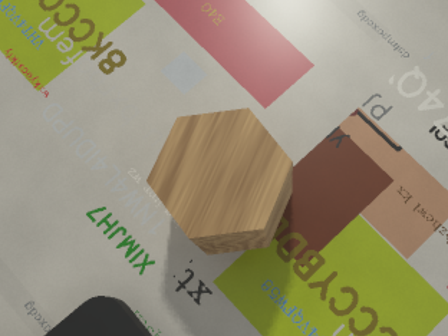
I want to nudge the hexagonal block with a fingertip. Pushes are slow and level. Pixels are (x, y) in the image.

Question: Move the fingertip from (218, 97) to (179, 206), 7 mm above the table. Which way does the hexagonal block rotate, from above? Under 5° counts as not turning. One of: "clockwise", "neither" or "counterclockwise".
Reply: counterclockwise
